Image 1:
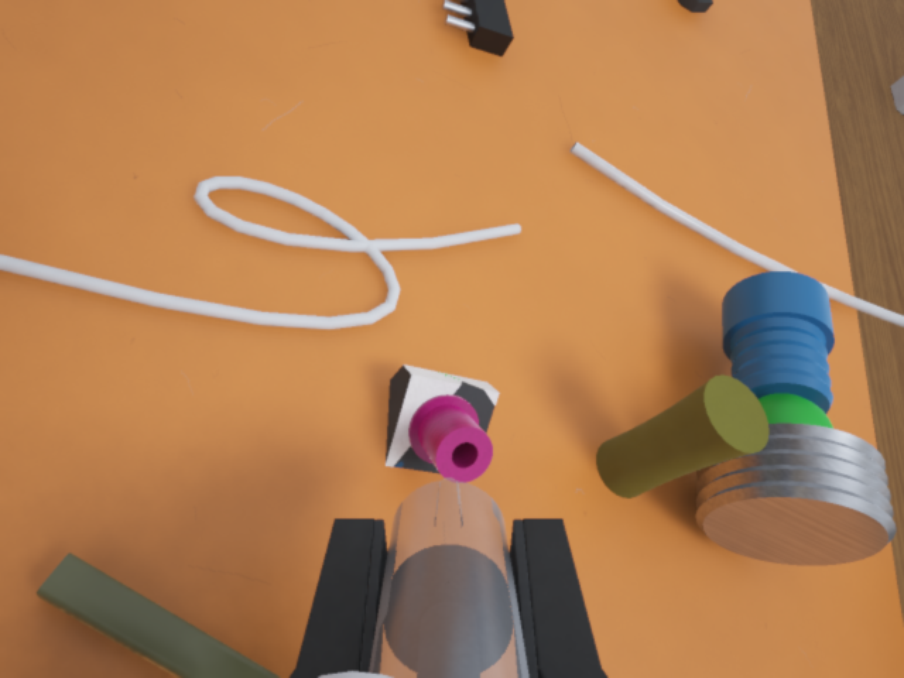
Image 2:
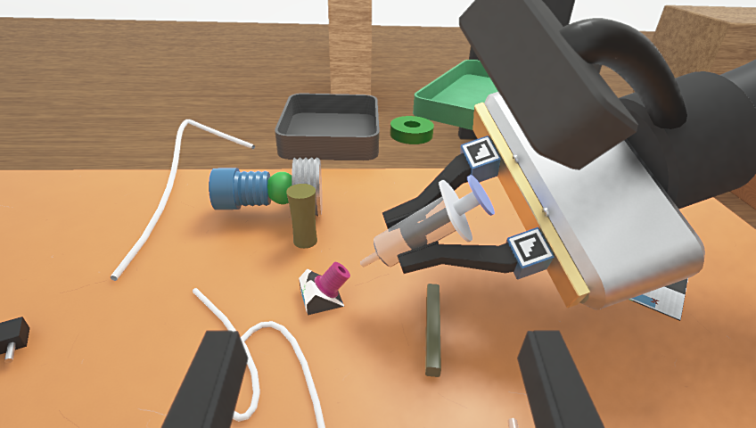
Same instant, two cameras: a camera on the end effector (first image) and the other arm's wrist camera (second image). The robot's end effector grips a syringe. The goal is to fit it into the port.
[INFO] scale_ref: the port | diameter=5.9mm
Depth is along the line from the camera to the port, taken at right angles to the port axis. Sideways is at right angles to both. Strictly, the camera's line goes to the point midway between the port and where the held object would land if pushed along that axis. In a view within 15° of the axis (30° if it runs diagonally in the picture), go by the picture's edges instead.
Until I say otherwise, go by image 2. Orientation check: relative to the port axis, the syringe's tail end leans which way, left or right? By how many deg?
15° right
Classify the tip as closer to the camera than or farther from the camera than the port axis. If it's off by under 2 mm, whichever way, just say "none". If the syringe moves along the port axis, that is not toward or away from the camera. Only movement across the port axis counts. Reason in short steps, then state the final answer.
Image 2: tip at (362, 264), port at (342, 269)
Image 1: tip at (448, 487), port at (464, 455)
Let g be the gap along the axis, d the offset away from image 2's camera, and s the offset to the right in image 2
s ≈ 6.4 mm
In image 2 it looks 10.0 mm out along the axis: 0.93 g + 0.37 d - 0.01 s = 10.0
In image 1 it looks 2.6 mm out along the axis: 0.52 g + 0.85 d - 0.04 s = 2.6
Solving: g = 12.5 mm, d = -4.3 mm
Answer: closer
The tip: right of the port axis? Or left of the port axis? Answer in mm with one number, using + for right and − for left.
6.4
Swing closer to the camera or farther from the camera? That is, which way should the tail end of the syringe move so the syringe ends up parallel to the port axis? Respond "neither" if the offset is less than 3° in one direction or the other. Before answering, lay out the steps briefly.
If it were straight, the syringe would be seen about 71° from end-on
It's seen about 62° from end-on
Its tail end leans 71 - 62 = 9° closer to the camera, so its tip points farther from the camera
Answer: farther
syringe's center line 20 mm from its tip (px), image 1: (448, 546)
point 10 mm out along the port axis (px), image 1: (481, 476)
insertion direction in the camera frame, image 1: [-0.31, -0.25, 0.92]
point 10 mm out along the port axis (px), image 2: (352, 257)
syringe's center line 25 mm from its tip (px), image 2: (397, 243)
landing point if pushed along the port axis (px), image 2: (348, 279)
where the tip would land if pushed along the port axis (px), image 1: (430, 459)
